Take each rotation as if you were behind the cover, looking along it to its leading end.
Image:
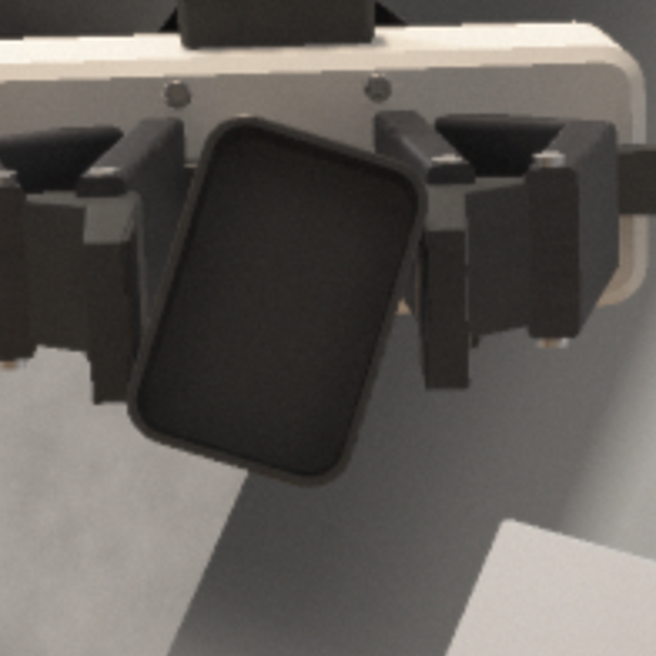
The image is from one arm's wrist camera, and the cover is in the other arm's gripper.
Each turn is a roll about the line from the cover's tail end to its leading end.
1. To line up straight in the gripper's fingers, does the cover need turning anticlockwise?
no

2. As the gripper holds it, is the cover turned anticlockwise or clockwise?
anticlockwise
